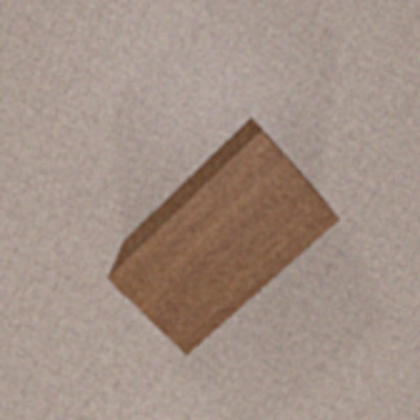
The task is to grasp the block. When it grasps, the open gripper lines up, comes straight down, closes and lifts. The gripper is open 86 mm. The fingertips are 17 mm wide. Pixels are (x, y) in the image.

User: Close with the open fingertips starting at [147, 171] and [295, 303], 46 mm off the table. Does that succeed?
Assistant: Yes
